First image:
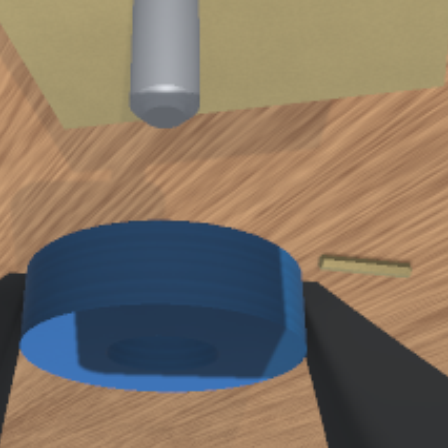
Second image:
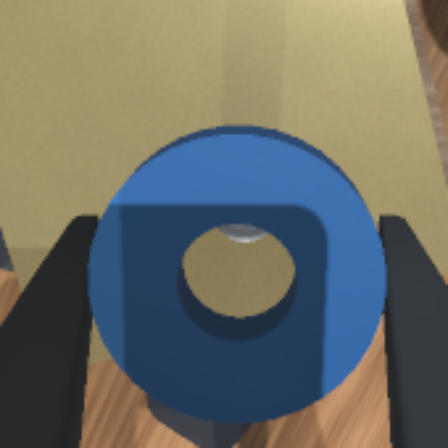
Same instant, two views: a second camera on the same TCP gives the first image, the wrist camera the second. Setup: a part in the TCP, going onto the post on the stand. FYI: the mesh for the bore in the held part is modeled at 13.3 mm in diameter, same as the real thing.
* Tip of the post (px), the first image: x=164, y=117
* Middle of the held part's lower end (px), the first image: x=163, y=278
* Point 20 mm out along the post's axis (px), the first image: x=162, y=253
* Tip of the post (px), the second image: x=244, y=211
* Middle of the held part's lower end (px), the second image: x=239, y=263
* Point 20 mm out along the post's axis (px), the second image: x=241, y=242
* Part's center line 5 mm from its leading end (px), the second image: x=238, y=273
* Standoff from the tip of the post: 24.1 mm
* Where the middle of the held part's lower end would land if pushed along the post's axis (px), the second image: x=244, y=223
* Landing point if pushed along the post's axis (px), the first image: x=165, y=110
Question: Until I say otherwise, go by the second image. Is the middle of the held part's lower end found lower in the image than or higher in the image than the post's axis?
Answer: Lower
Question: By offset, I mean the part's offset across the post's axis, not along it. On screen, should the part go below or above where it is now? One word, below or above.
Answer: above
